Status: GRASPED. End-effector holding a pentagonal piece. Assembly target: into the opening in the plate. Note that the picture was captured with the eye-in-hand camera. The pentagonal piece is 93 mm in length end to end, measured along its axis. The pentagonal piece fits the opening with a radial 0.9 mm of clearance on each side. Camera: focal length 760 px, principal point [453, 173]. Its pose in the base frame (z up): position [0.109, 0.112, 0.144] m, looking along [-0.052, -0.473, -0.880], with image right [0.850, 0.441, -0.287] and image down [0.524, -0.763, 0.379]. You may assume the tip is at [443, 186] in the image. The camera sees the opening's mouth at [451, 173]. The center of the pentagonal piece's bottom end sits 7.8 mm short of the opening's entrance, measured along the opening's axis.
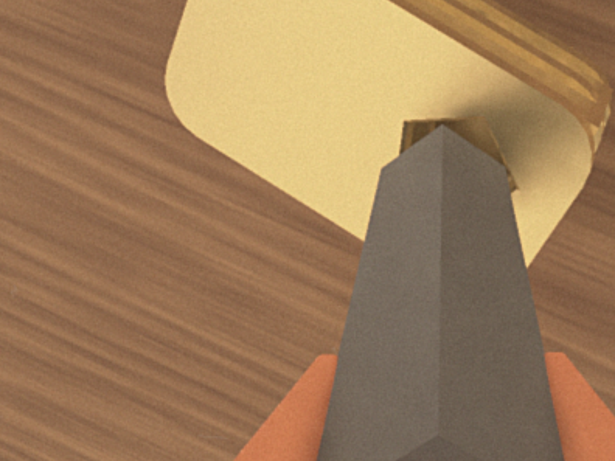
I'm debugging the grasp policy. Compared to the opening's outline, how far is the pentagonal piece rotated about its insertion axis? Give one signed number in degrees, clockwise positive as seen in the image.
-28°
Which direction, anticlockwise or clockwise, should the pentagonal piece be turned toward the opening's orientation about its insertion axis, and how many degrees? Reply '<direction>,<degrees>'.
clockwise,28
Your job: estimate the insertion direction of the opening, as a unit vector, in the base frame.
[0.00, 0.00, -1.00]
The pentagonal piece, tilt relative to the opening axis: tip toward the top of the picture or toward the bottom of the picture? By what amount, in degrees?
3 degrees down
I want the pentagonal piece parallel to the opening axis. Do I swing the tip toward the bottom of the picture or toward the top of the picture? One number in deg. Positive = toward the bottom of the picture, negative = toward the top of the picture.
-3
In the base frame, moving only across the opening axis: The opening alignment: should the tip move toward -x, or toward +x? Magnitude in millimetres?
0 mm
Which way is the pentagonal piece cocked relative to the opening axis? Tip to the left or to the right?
left
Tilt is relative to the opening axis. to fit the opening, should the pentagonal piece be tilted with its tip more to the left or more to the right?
right
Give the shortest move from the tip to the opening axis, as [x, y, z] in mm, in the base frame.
[-0.3, -0.5, 0.0]
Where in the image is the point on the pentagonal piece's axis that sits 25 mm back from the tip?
[442, 238]
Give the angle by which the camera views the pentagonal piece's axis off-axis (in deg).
22
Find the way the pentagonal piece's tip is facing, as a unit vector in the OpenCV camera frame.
[-0.01, -0.35, 0.94]
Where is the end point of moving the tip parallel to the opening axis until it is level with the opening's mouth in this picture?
[454, 172]
